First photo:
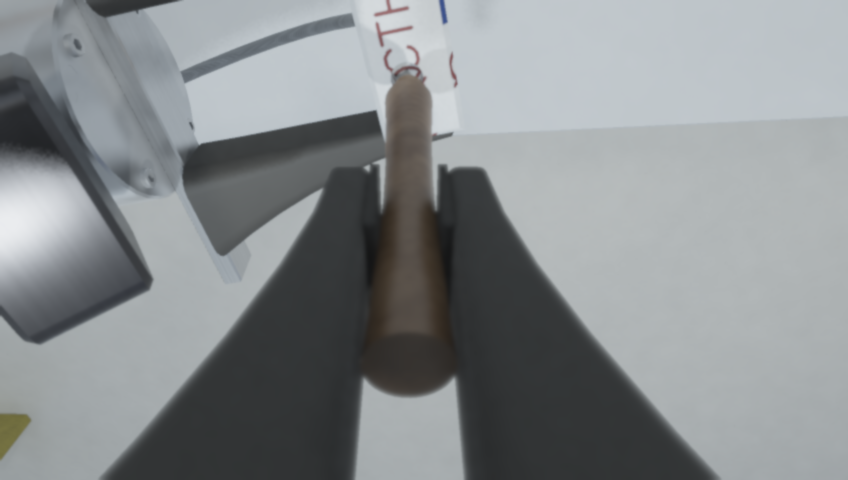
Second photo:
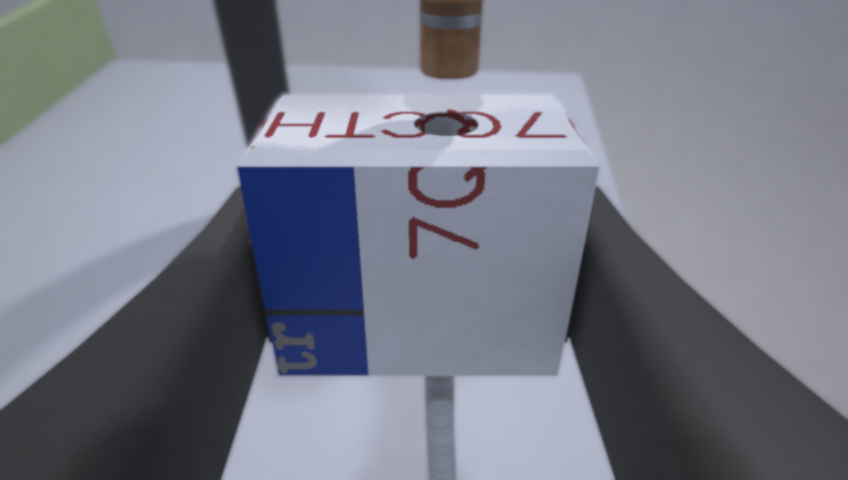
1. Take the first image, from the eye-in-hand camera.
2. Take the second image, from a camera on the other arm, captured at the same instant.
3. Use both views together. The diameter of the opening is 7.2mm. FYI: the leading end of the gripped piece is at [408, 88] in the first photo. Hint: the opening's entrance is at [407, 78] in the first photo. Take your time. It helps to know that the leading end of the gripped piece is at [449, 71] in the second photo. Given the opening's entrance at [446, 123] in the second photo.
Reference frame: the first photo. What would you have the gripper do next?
It's lined up and straight, so push it straight in.
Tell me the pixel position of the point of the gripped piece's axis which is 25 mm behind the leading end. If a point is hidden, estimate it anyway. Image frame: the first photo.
[408, 140]
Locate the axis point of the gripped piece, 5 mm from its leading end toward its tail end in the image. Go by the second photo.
[450, 21]
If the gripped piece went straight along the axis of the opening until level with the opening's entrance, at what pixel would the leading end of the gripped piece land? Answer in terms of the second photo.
[447, 121]
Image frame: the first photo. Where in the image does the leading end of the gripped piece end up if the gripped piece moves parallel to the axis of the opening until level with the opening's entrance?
[408, 79]
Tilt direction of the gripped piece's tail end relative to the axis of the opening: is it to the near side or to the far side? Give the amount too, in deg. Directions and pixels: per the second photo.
0.0°
